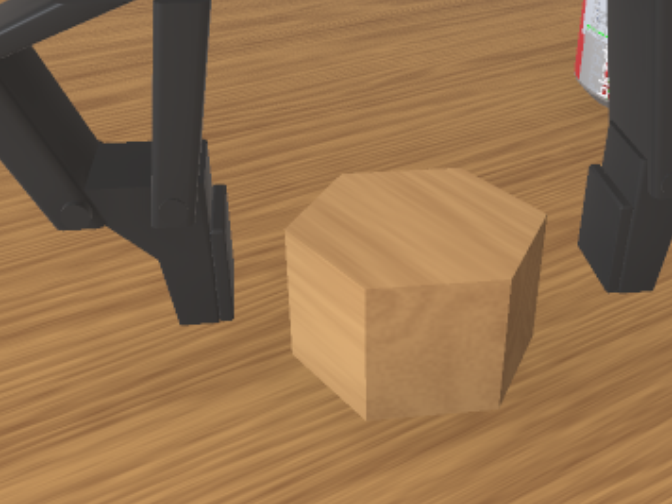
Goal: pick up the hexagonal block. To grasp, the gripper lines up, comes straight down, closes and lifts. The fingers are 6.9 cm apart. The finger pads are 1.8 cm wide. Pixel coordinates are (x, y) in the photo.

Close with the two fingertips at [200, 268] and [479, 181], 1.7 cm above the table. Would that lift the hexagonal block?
No
